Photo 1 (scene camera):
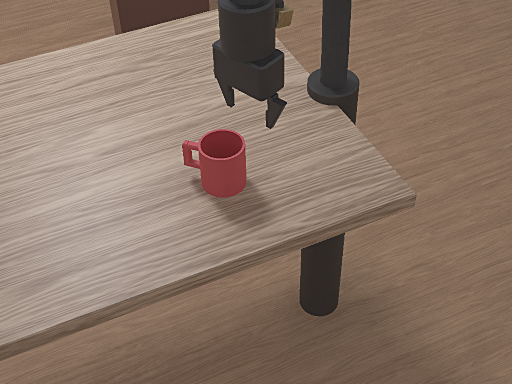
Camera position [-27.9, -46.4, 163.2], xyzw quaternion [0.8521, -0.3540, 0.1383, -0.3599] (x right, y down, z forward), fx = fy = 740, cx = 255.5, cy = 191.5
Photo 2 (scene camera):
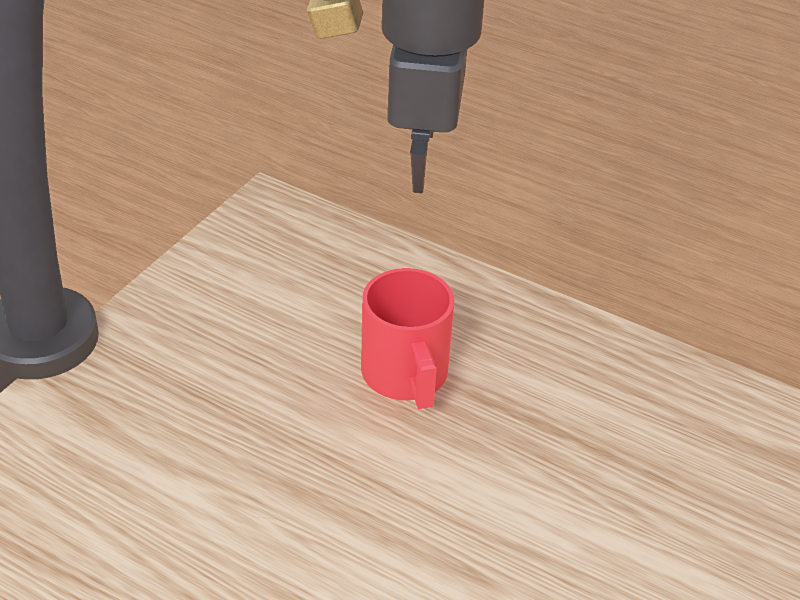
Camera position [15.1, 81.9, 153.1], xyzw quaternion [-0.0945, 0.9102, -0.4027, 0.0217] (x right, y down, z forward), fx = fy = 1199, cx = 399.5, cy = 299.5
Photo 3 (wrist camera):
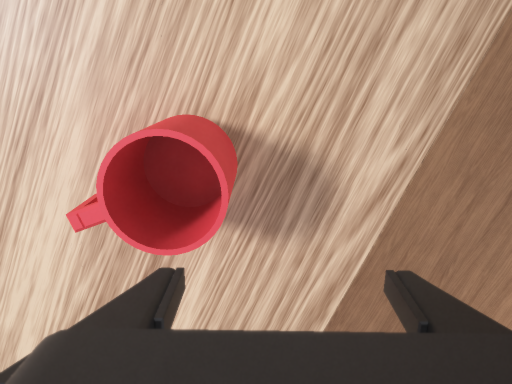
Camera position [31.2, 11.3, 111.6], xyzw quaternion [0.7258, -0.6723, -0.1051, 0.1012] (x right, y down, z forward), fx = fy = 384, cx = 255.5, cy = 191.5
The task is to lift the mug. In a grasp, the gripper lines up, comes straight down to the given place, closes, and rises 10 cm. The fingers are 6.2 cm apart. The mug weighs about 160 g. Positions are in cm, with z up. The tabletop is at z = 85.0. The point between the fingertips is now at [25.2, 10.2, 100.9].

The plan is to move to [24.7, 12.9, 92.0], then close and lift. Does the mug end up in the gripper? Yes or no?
Yes
